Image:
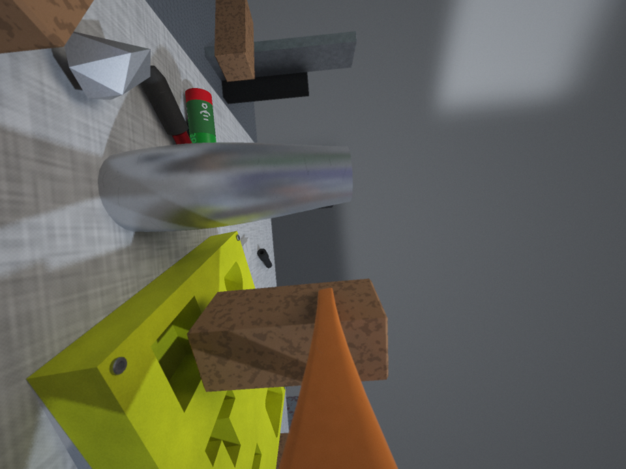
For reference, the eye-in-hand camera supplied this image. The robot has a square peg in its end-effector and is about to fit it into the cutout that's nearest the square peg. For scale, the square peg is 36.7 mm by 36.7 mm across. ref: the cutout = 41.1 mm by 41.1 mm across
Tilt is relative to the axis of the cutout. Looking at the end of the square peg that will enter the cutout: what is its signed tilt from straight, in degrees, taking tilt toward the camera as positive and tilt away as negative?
3°
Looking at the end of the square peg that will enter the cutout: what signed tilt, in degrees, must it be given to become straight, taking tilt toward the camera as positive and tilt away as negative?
-3°
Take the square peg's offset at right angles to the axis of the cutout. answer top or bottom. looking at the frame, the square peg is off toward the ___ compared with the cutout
top
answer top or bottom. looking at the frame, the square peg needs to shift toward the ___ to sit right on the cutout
bottom
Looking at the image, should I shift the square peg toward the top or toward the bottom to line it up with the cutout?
Shift it toward the bottom of the image.
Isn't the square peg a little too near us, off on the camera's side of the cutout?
No
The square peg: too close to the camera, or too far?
Too far
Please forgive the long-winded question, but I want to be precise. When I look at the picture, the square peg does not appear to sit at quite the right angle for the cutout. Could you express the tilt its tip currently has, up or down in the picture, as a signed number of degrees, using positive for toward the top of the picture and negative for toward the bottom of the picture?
+5°
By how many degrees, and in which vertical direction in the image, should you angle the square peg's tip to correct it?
5° down
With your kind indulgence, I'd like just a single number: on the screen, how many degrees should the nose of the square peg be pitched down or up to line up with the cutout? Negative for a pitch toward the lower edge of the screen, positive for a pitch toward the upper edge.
-5°
